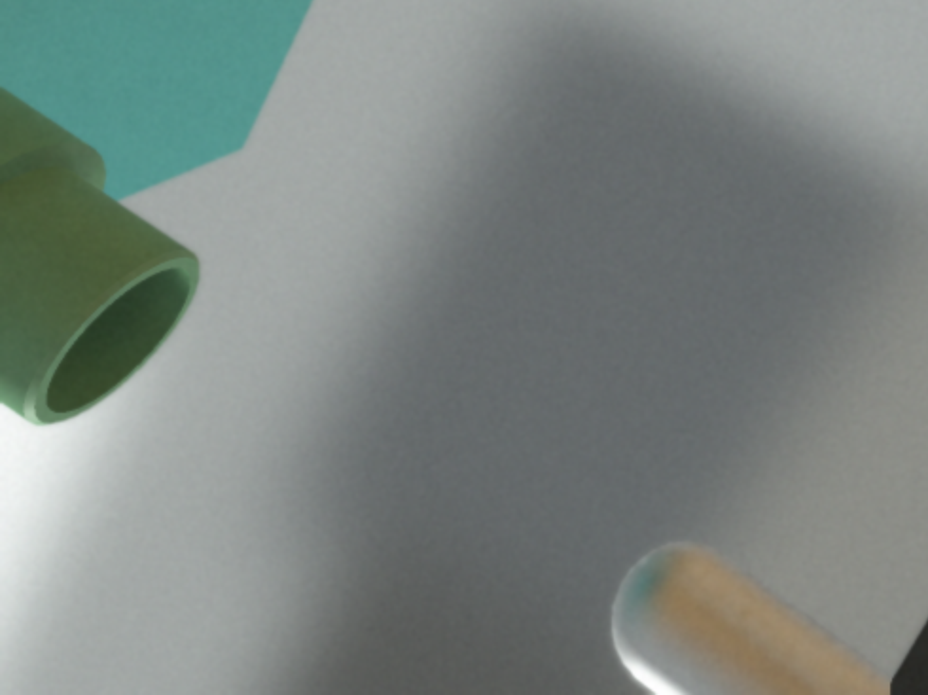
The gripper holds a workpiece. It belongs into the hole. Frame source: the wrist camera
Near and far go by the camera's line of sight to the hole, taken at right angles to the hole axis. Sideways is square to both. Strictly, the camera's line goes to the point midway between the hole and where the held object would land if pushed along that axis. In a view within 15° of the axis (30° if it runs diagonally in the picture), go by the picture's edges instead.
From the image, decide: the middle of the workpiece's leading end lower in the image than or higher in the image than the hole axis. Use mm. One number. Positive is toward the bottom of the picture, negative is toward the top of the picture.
-5.2
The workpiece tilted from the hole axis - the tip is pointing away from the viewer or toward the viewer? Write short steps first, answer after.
If it were straight, the workpiece would be seen about 88° from end-on
It's seen about 81° from end-on
Its rear end leans 88 - 81 = 7° toward the viewer, so its tip points away from the viewer
So: Away
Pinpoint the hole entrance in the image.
(122, 339)
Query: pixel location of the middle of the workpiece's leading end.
(628, 575)
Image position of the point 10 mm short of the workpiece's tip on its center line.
(746, 662)
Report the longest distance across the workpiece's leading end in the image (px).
30 px
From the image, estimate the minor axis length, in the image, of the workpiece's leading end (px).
4 px
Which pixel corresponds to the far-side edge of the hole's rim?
(148, 354)
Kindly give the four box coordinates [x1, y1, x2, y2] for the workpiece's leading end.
[619, 562, 637, 587]
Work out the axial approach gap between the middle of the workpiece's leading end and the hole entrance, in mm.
38.1 mm
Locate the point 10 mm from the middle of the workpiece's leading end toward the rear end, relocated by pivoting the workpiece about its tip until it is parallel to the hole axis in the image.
(750, 656)
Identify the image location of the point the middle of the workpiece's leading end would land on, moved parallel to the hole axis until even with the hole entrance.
(179, 274)
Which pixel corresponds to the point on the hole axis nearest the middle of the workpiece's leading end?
(581, 648)
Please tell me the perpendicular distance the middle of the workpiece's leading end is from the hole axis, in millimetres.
5.2 mm
